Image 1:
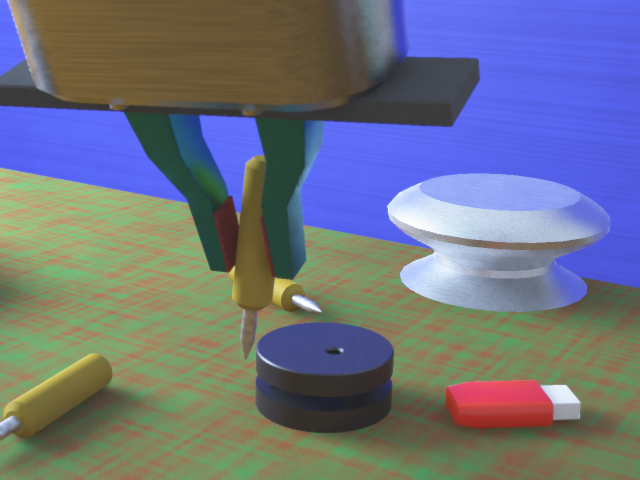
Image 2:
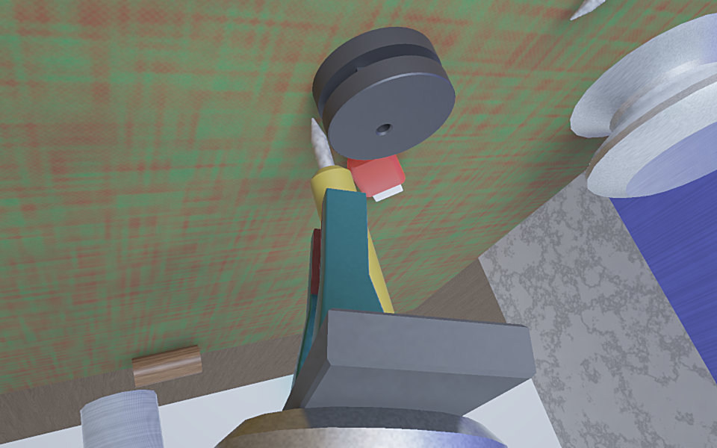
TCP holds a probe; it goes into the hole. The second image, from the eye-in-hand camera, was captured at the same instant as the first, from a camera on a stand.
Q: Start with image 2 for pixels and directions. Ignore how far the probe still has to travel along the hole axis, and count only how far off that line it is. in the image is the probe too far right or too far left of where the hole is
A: too far left

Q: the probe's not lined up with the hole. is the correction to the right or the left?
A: to the right

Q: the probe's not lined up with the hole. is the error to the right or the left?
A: to the left

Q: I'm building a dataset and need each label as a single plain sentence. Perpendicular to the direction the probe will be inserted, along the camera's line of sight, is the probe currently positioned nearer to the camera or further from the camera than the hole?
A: It is positioned nearer to the camera.

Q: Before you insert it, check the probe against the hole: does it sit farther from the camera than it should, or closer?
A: Closer

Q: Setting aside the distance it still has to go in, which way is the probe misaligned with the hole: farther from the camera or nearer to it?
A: Nearer

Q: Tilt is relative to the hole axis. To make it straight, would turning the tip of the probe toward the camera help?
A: No

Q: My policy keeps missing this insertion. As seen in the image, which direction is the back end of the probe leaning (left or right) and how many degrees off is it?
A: Left, 2 degrees

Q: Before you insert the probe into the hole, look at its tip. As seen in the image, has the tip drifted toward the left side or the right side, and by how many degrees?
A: The right side, 2 degrees

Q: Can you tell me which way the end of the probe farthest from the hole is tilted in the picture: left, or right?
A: Left
